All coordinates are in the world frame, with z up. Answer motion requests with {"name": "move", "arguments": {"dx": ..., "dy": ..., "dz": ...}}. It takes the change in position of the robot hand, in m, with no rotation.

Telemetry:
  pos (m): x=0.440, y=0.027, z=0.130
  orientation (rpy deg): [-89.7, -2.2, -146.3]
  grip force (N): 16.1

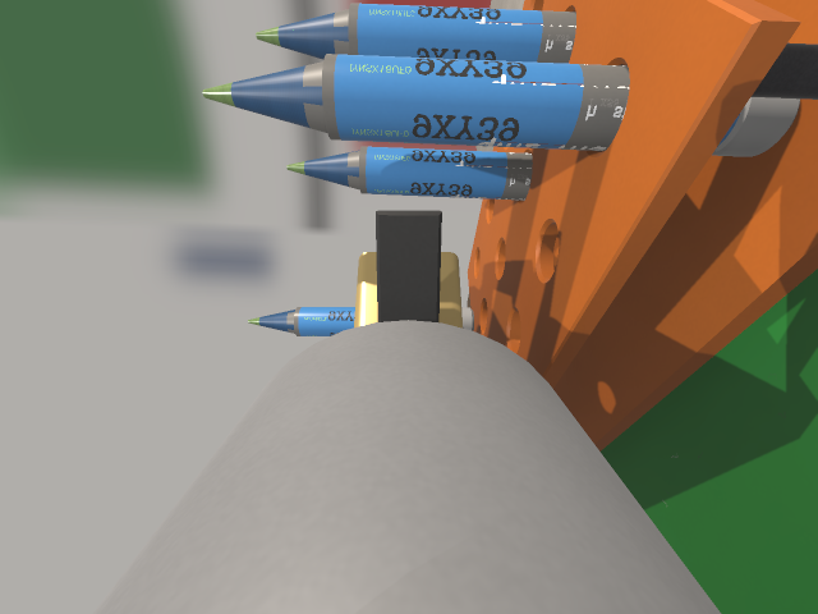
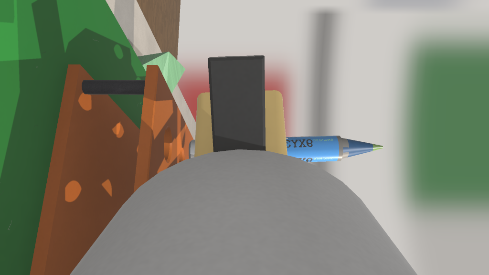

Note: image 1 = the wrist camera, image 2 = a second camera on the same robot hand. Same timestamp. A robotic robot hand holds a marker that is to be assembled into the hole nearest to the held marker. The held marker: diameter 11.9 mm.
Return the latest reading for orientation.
[-89.7, -2.2, -146.3]
